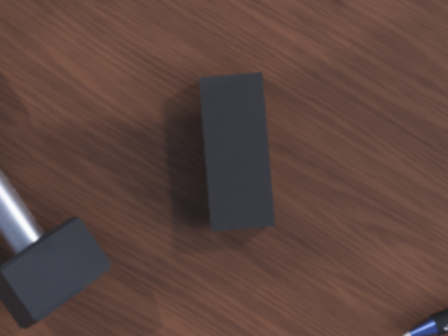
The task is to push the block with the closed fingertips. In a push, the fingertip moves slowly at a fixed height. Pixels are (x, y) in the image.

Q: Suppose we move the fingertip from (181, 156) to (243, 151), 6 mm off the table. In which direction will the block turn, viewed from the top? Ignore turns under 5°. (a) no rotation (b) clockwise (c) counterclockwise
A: a
